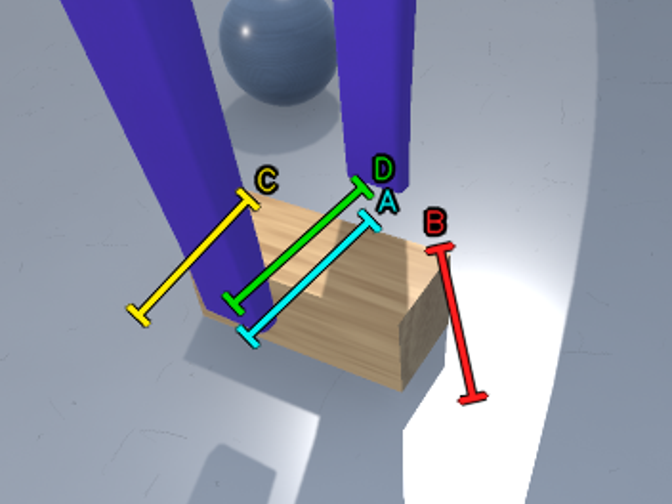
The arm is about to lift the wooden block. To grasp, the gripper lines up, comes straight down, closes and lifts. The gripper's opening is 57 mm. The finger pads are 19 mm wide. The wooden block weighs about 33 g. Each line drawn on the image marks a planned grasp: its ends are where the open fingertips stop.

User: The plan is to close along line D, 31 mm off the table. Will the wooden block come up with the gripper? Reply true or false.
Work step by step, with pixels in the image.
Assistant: Open fingertips: [233, 303] and [362, 187]
Way in: clear.
Between the pads: nothing. They close 4 mm short of it.
Answer: false
